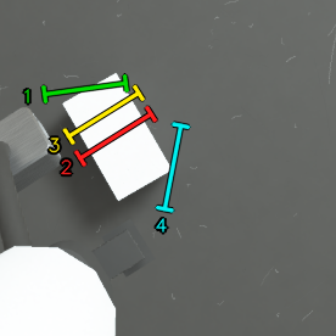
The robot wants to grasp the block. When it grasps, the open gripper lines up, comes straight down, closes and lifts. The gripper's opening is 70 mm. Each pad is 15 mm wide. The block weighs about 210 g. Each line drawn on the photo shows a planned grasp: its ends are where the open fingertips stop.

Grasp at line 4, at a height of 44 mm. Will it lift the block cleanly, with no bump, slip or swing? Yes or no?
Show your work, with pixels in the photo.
Open fingertips: (164, 209) and (180, 125)
Way in: clear.
The fingers overlap it by 7 mm from their tips.
They meet a corner or a slope.
That's too steep for friction to hold.
Answer: No
